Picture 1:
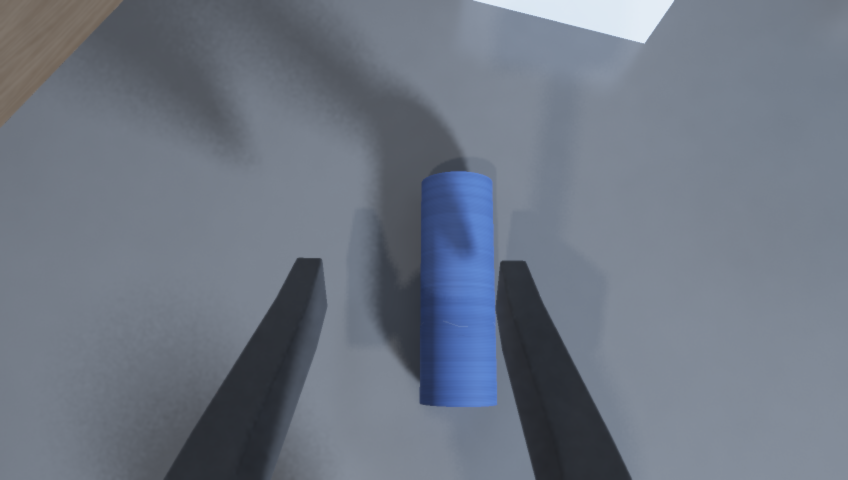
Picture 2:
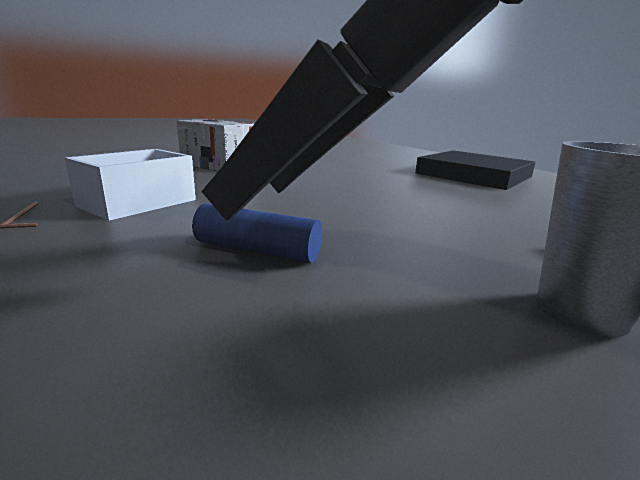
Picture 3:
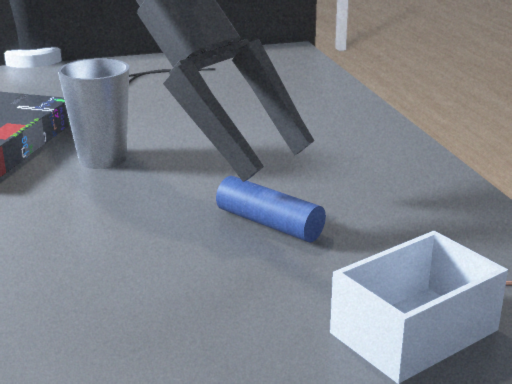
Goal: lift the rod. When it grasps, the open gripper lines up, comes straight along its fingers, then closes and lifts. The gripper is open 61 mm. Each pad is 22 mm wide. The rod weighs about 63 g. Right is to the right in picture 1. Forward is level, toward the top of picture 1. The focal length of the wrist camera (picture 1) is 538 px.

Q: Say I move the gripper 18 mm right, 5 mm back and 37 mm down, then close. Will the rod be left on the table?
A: No.

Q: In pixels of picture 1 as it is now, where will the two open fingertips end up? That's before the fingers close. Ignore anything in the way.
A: (383, 309) and (529, 311)

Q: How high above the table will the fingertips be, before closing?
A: 15 mm
